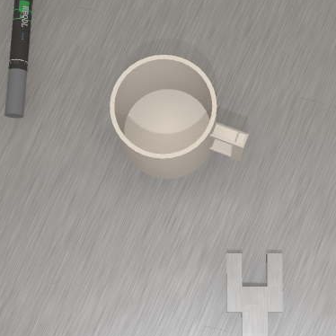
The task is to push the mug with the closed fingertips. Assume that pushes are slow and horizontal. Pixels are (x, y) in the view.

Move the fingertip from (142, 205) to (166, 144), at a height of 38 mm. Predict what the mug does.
It slides along with almost no turn.
